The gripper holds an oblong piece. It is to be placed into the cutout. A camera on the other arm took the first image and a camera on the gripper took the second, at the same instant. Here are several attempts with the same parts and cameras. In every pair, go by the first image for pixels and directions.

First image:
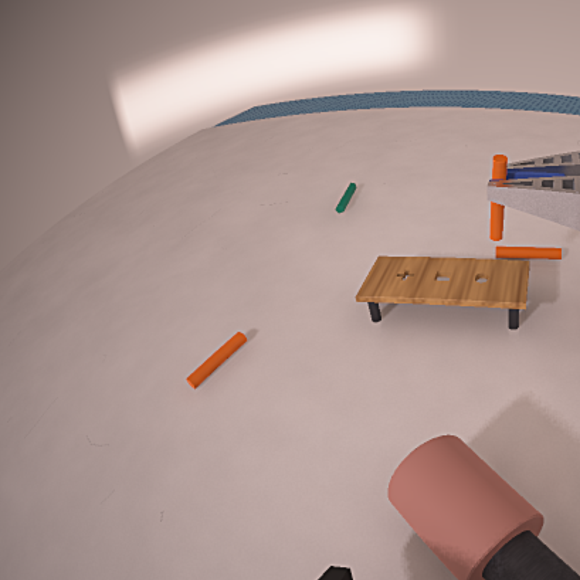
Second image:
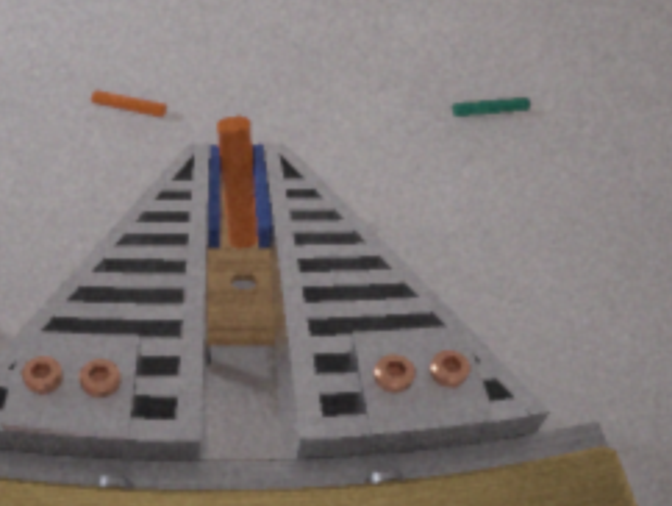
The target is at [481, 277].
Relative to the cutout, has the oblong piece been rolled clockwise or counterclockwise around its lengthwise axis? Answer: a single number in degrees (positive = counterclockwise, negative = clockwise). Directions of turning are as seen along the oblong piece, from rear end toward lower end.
5

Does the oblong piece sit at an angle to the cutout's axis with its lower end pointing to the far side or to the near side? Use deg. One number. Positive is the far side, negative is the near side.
5

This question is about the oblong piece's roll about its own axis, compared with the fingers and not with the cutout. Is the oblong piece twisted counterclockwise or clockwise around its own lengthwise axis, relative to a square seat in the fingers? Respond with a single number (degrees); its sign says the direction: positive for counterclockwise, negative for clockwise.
6

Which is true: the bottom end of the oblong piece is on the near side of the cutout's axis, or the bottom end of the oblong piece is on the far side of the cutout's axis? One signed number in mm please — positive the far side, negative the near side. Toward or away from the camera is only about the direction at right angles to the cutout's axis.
-1.8

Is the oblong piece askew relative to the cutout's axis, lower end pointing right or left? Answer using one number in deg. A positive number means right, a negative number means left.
-3

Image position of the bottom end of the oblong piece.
[496, 236]

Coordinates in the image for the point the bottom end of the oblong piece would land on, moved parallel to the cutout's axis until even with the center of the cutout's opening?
[496, 279]

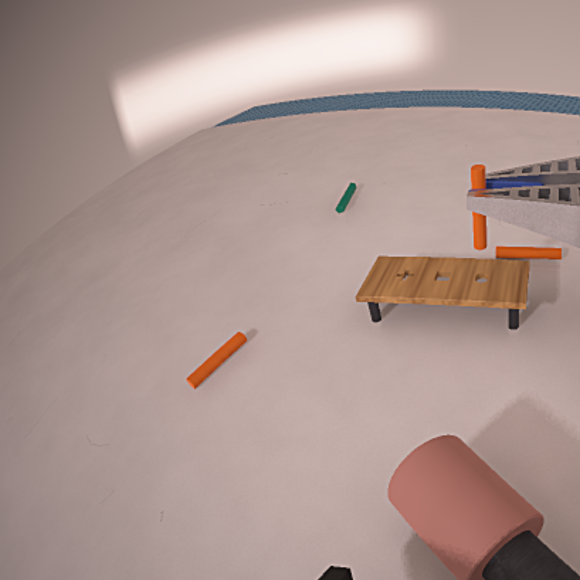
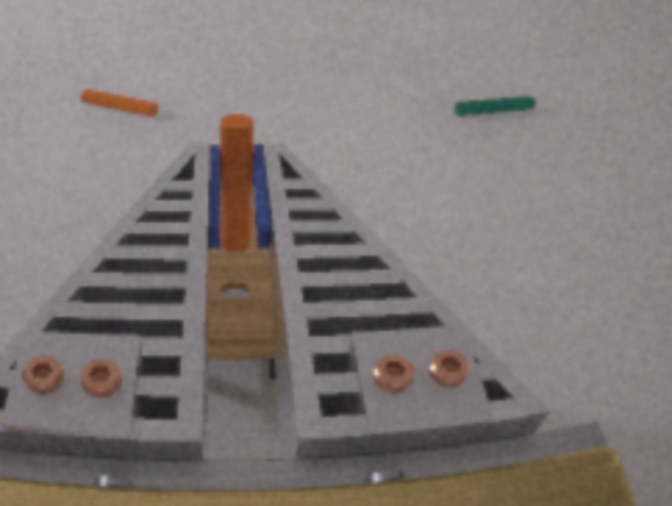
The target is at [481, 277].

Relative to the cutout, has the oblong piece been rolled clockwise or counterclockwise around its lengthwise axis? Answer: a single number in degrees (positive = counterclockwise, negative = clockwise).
0

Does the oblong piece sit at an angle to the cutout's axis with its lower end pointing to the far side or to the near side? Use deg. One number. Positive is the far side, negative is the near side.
0

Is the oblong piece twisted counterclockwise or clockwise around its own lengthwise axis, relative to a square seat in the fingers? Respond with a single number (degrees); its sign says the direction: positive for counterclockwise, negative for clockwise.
0

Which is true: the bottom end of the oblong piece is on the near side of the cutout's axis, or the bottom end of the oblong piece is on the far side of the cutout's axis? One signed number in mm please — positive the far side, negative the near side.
0.0

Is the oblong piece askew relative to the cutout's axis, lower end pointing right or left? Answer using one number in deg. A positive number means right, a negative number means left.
0

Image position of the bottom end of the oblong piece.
[480, 245]

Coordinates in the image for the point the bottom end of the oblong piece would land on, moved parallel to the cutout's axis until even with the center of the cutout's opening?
[481, 277]

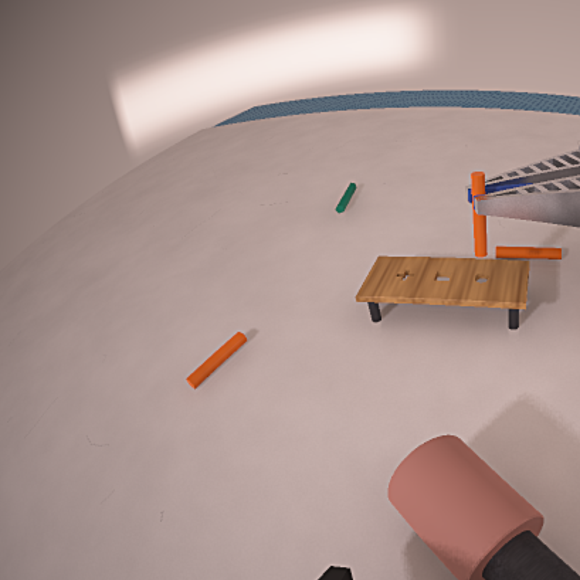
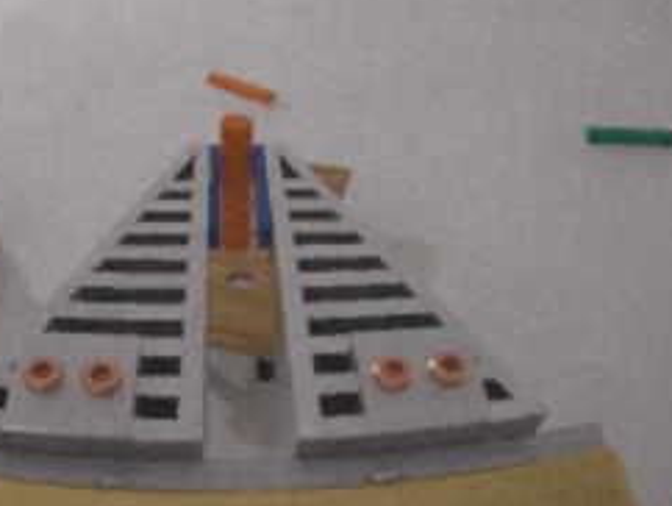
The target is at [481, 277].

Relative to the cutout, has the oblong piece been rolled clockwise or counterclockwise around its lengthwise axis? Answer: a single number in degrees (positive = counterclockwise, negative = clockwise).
10

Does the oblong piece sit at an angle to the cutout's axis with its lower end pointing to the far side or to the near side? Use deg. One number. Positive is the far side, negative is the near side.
-6

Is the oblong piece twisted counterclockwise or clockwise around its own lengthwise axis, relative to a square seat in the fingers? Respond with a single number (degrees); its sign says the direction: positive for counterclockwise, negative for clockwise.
-12

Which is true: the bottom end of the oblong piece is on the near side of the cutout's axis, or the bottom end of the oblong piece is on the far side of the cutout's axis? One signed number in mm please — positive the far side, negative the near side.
-0.1

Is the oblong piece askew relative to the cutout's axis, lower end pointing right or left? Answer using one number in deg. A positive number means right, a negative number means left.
0

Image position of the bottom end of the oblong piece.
[481, 253]

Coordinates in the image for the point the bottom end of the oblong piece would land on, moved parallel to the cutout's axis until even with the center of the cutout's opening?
[481, 277]

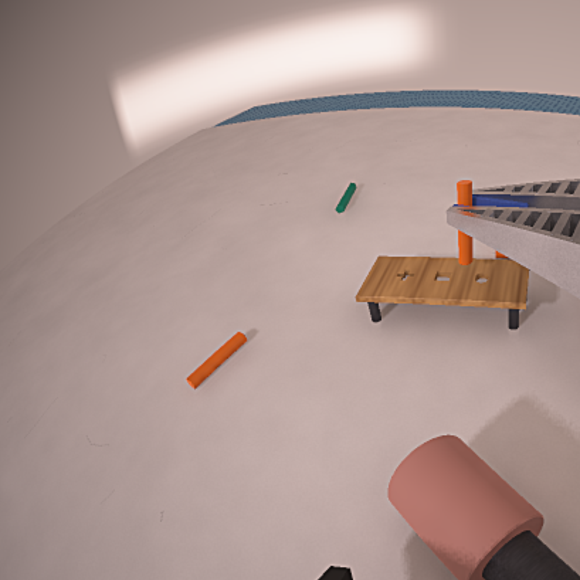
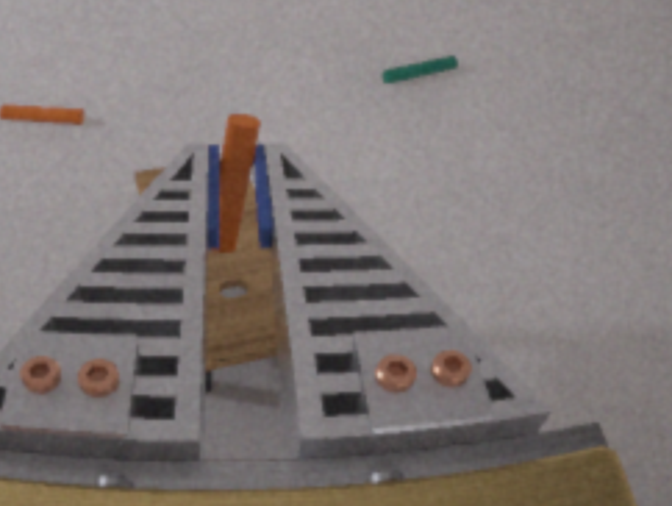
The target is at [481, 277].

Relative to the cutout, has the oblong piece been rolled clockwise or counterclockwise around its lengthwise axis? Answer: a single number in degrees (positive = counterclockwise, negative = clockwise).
-14

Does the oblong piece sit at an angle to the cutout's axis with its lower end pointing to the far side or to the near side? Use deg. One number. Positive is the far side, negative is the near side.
-8

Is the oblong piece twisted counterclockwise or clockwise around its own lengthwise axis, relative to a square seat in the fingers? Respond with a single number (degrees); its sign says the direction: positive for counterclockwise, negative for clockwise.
0

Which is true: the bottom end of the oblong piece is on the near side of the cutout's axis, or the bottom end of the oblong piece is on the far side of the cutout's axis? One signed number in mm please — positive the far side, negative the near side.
-0.4

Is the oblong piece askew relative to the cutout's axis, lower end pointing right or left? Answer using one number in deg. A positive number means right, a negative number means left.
-2

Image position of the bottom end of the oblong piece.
[466, 261]

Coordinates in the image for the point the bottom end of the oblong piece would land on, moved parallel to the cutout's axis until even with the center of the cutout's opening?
[467, 279]

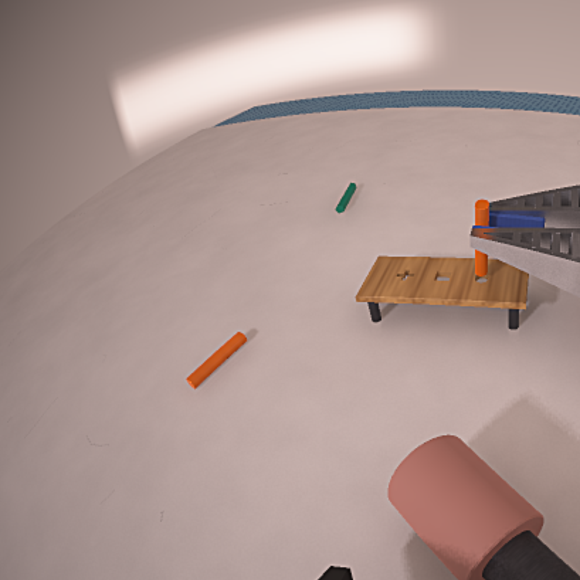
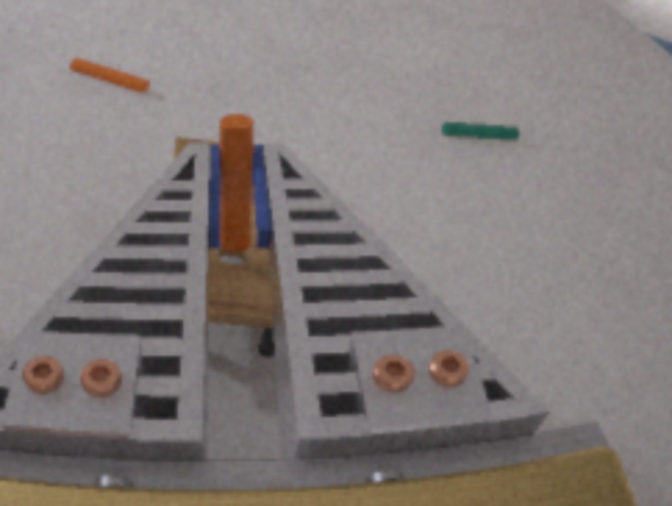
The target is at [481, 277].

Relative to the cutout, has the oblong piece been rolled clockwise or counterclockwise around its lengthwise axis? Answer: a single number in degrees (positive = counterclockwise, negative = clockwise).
0

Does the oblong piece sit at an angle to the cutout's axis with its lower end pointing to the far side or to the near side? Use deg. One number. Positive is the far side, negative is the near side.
10

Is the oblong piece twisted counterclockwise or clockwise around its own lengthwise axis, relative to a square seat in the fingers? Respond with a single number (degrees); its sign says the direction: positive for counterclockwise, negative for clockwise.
0

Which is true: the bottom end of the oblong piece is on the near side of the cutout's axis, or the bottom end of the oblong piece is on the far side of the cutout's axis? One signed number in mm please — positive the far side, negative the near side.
0.0

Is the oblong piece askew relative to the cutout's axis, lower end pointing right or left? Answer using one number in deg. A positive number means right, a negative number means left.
-2

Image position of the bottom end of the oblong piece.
[481, 270]

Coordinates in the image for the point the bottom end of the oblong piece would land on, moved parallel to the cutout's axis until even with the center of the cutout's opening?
[481, 277]

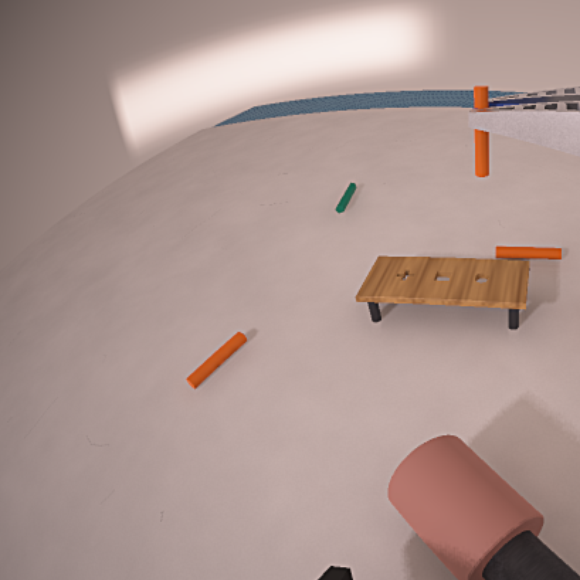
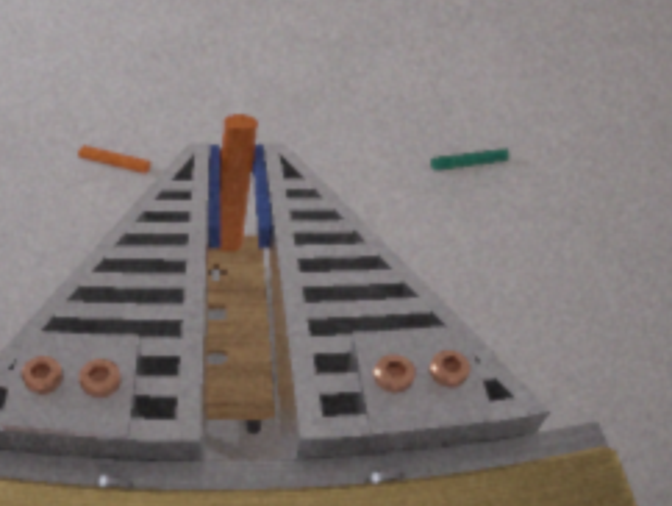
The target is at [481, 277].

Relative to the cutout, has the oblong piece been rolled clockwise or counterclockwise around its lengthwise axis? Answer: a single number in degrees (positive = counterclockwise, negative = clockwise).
6

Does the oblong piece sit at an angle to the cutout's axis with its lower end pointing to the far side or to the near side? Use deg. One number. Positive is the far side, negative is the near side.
-5

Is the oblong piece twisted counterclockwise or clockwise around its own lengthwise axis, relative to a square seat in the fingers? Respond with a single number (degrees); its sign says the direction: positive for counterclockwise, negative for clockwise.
6

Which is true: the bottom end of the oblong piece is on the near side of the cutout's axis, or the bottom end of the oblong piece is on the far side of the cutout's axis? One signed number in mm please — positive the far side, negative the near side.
3.6

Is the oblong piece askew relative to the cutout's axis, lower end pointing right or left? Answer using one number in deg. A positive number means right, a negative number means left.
-1

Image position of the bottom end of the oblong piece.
[482, 174]

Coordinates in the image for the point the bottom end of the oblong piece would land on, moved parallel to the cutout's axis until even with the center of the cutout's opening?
[485, 273]
